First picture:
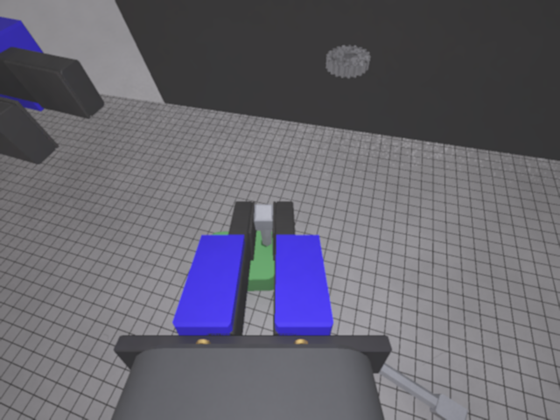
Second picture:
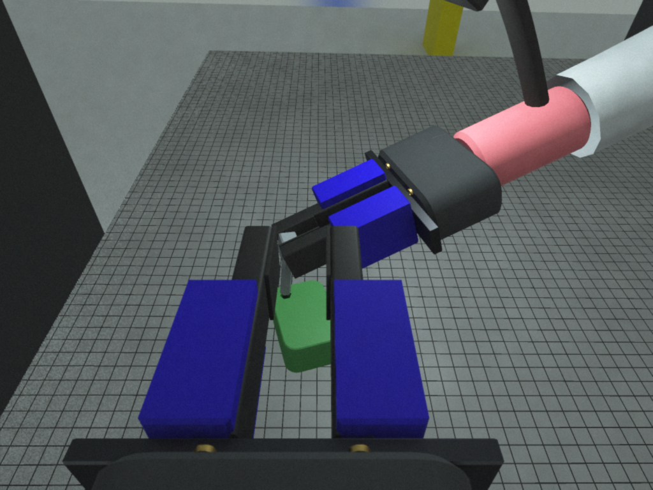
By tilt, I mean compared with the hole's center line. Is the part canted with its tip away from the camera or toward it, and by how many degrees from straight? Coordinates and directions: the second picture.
Tip toward the camera, 5°
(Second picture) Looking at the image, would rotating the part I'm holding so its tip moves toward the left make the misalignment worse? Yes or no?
Yes
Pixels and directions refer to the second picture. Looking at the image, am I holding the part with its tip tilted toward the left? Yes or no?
Yes
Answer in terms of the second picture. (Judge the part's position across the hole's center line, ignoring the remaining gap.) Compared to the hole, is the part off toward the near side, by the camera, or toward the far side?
Toward the far side, 1.2 mm.
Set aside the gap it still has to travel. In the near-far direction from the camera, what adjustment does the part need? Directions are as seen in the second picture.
Move it nearer the camera.
